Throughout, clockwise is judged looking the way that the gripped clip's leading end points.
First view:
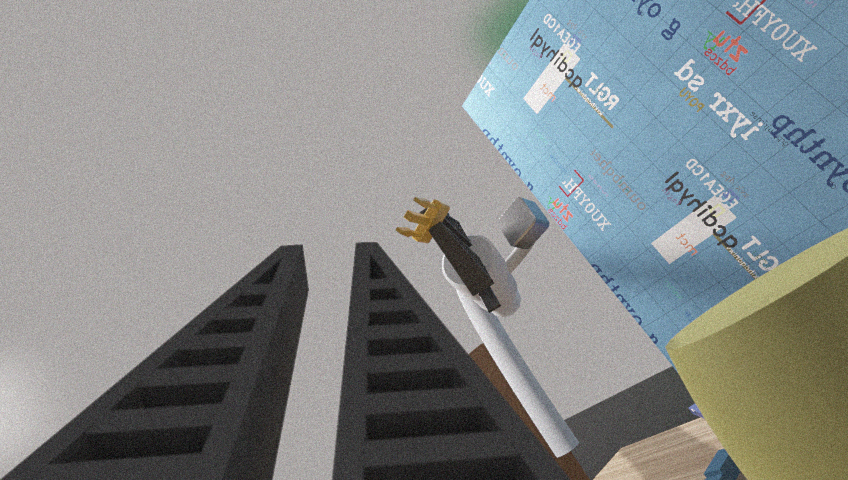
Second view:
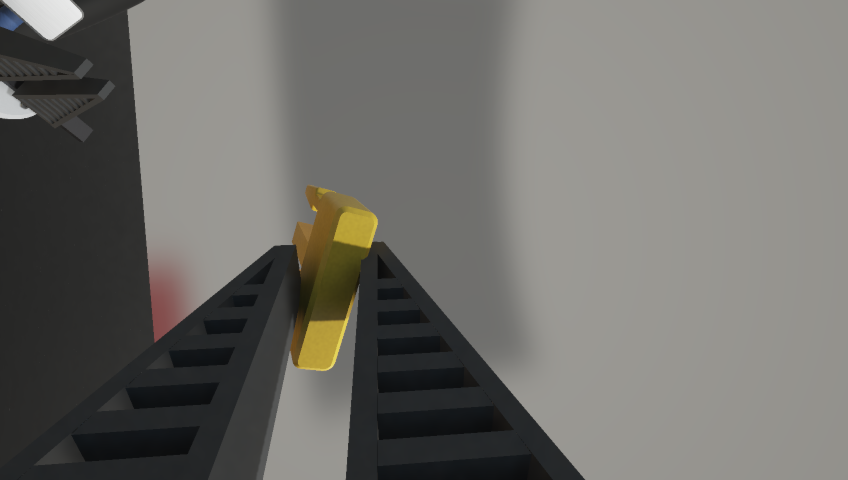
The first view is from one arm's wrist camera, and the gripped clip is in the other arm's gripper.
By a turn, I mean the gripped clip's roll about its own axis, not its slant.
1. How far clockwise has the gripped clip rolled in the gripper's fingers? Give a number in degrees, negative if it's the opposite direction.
20

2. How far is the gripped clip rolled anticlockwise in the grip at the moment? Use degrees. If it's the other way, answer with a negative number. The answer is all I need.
-20

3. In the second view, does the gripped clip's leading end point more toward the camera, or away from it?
Away
